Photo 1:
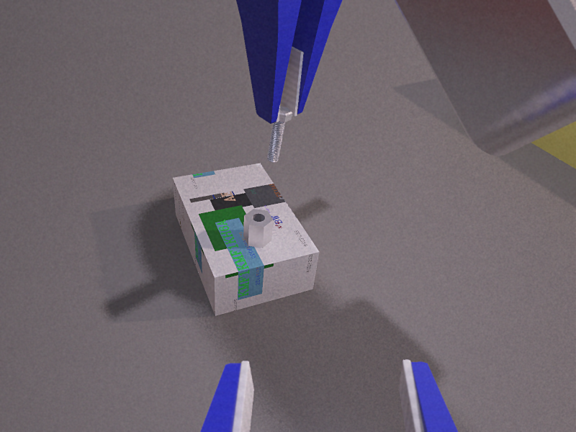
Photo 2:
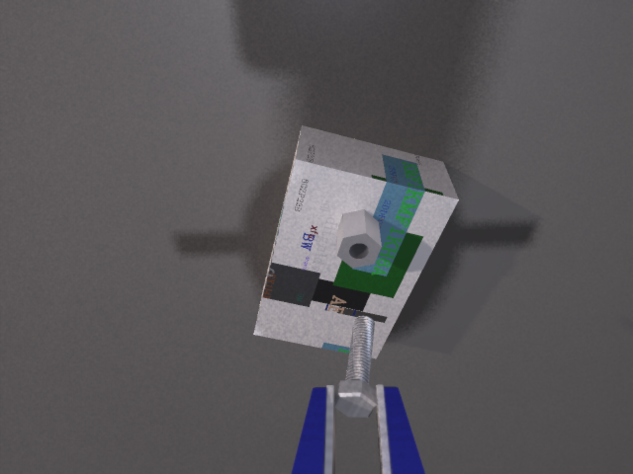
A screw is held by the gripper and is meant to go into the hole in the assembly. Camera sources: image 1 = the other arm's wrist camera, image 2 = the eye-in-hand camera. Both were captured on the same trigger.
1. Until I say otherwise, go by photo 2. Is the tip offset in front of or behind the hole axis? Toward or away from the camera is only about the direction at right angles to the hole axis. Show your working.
Photo 2: tip at [364, 322], hole at [359, 251]
Photo 1: tip at [272, 159], hole at [258, 217]
Let g be the gap along the axis, d the offset away from photo 2's camera, and s the offset to the right in photo 2
s ≈ 0.3 mm
In photo 2 it looks 13.5 mm out along the axis: 0.61 g + 0.8 d = 13.5
In photo 1 it looks 3.5 mm across the axis (right is positive): -0.68 d - 0.74 s = 3.5
Solving: g = 29.3 mm, d = -5.5 mm
Answer: In front
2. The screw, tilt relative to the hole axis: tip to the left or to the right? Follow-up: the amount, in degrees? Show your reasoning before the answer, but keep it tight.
Tip at [364, 322]
10 mm back along its center line: [359, 365]
If it were straight, that would be at [366, 365]
The difference has a component of 7.6 px to the left
At about 5.88 px/mm, that's 7.6 / 5.88 = 1.3 mm
Its rear end leans asin(1.3 / 10) = 7° that way, so its tip points to the right
Answer: Right, 7 deg
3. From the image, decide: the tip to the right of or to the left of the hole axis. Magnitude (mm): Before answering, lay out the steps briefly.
Tip at [364, 322], hole at [359, 251]
Gap along the axis ≈ 29.6 mm
Pushed straight in, it lands at [359, 232]
Its miss has a component of 1.2 px to the right
Scale that way ≈ 4.1 px/mm
Offset = 1.2 / 4.1 = 0.3 mm
Answer: Right, 0.3 mm
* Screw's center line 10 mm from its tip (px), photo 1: [277, 132]
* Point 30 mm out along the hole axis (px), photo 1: [262, 151]
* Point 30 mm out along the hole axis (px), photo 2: [363, 344]
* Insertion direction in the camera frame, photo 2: [0.04, -0.61, 0.79]
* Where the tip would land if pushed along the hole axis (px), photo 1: [267, 225]
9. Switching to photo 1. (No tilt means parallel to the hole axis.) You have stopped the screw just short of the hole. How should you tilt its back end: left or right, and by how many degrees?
Left, 6°
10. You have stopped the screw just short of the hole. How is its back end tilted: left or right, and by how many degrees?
Right, 6°
